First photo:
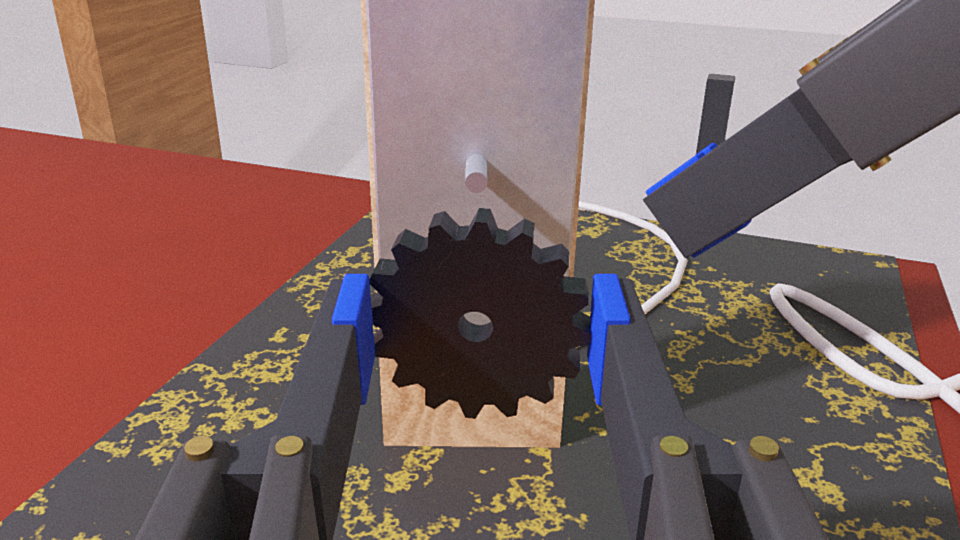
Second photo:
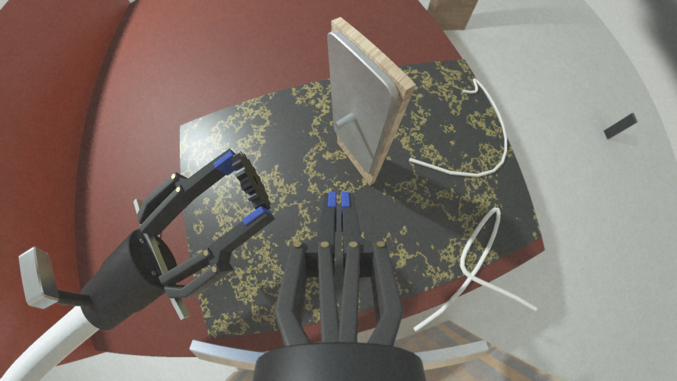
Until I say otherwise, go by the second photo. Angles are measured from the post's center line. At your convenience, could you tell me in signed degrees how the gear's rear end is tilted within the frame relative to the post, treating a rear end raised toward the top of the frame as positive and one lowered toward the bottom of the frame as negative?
+6°

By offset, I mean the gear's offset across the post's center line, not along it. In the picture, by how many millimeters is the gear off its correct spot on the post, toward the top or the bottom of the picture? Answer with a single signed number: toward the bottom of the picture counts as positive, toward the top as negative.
+0.8 mm

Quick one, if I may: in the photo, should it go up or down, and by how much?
Up, 0.8 mm

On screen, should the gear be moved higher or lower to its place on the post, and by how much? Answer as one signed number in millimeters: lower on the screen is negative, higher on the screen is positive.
+0.8 mm

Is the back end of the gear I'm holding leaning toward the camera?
No.
